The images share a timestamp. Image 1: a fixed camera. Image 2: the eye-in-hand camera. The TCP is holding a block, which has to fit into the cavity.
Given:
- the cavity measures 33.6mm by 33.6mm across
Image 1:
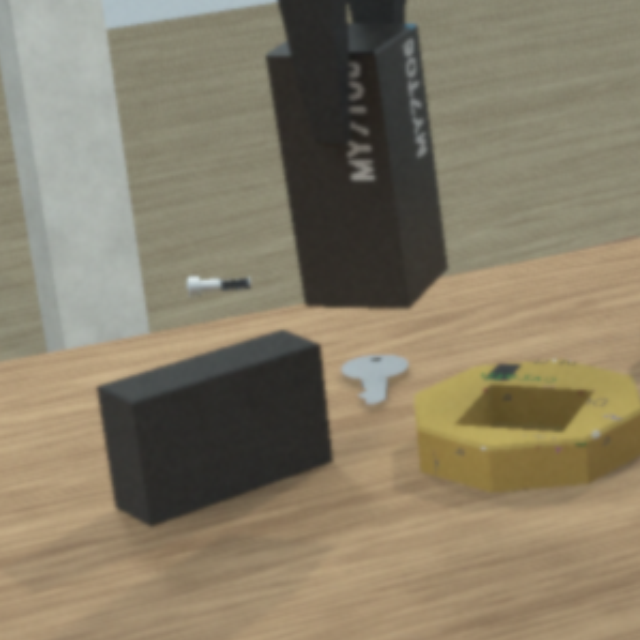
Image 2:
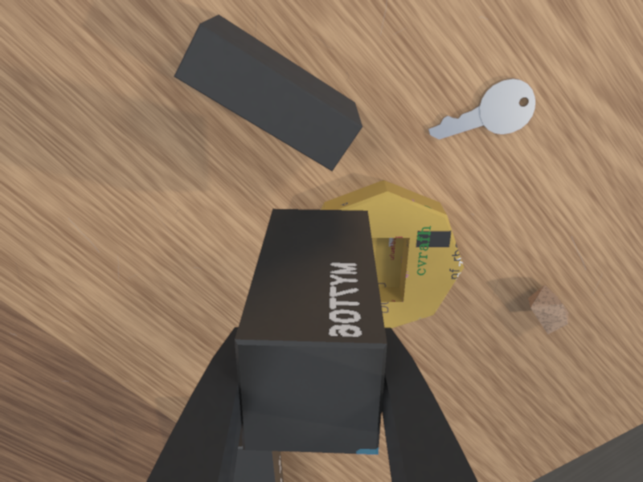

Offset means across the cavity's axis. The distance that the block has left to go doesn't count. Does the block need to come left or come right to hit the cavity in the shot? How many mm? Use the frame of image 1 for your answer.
Right, 40.0 mm
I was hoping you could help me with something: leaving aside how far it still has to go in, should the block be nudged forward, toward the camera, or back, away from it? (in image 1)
back
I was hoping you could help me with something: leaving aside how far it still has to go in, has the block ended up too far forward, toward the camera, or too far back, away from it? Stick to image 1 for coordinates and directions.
forward
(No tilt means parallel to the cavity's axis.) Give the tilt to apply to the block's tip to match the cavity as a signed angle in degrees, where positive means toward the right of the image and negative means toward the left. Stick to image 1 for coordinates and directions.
-2.5°
